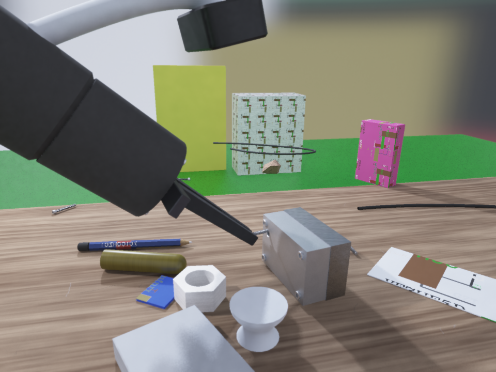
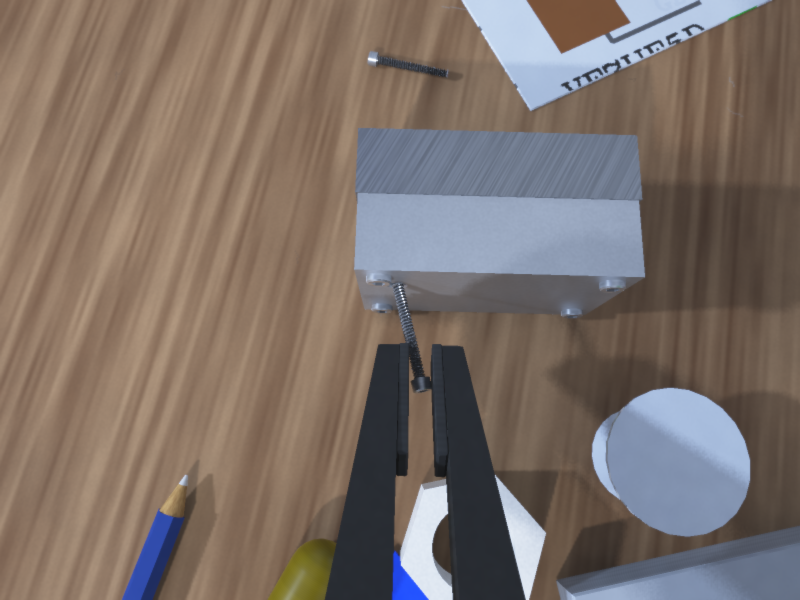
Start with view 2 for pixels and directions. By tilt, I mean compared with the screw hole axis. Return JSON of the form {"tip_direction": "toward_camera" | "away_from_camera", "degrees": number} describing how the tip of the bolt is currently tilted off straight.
{"tip_direction": "away_from_camera", "degrees": 5}

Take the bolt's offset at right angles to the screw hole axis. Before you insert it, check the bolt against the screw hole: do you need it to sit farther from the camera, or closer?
Farther

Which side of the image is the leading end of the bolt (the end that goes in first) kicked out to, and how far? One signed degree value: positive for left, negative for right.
14°

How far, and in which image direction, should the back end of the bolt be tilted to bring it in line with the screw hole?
14° to the left

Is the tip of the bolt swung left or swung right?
It's swung left.
